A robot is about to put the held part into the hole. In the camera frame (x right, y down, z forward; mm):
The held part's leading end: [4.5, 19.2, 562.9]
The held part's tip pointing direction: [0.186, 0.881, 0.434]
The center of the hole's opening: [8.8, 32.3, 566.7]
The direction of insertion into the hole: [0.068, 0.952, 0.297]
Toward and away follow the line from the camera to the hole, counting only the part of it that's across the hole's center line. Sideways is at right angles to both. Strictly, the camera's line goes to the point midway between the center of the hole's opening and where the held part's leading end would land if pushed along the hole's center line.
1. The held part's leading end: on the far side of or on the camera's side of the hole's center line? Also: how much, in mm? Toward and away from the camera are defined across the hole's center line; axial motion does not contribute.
0 mm
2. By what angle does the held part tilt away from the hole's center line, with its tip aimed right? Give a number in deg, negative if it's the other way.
7
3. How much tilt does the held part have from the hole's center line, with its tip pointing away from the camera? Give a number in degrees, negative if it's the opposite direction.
9
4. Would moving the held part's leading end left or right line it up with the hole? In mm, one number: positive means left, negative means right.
-3
